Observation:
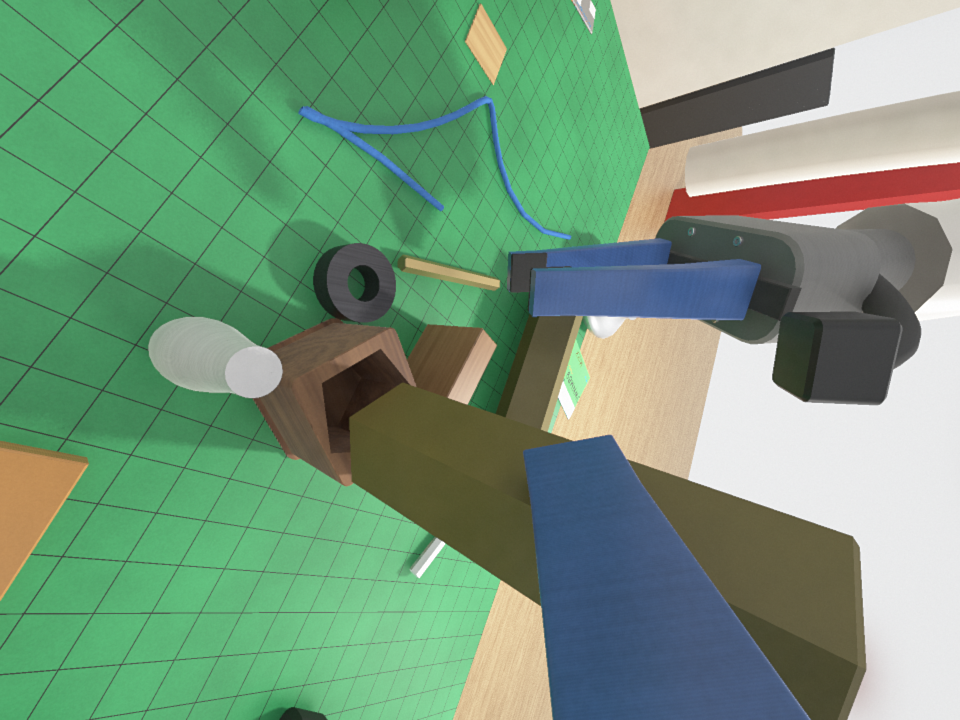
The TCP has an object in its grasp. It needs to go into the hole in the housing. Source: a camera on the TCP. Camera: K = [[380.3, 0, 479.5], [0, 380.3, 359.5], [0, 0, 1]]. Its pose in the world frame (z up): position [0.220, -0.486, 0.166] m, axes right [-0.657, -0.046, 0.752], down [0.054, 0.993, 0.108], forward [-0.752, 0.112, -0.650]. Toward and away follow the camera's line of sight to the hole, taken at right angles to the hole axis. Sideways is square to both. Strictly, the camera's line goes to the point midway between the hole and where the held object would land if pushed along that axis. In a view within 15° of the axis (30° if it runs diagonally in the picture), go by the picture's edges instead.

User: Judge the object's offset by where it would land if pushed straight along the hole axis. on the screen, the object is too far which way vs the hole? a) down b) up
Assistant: a
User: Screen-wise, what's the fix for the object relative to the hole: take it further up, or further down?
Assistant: Take it further up on the screen.
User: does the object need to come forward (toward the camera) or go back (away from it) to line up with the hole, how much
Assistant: forward, 9.0 mm
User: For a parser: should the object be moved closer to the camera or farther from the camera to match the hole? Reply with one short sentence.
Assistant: It should be moved closer to the camera.
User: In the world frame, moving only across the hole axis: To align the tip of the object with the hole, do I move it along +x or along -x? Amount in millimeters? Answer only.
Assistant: 4.6 mm +x
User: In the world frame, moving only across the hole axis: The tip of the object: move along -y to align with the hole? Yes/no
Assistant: Yes
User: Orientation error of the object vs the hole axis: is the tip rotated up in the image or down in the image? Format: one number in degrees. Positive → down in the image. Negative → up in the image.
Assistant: -3
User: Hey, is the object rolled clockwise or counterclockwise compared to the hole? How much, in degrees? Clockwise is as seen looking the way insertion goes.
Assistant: 2° clockwise
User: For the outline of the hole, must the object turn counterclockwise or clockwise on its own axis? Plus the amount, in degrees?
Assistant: 2° counterclockwise
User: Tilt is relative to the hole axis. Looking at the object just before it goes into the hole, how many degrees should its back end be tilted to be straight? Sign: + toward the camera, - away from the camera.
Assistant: +5°
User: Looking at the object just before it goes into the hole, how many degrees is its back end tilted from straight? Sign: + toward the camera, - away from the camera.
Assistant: -5°
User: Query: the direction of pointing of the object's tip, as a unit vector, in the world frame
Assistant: [0.05, -0.09, -0.99]
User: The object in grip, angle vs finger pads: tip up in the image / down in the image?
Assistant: Up
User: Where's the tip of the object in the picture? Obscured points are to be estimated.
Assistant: [387, 434]
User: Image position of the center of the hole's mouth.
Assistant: [370, 405]
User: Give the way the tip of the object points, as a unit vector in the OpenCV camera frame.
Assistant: [-0.78, -0.19, 0.60]
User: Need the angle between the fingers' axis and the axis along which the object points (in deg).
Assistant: 51
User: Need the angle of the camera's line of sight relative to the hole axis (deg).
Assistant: 35
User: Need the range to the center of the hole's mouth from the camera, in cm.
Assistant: 14.9 cm
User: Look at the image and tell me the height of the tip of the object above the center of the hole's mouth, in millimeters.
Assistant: 4.5
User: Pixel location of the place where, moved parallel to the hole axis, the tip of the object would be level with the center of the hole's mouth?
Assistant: [380, 431]
